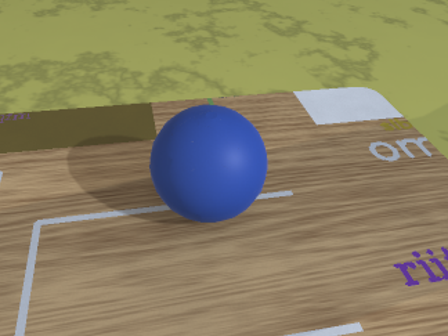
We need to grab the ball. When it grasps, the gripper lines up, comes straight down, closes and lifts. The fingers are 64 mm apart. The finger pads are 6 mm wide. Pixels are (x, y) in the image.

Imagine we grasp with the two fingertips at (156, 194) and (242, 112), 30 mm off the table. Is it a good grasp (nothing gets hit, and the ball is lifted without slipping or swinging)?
Yes.
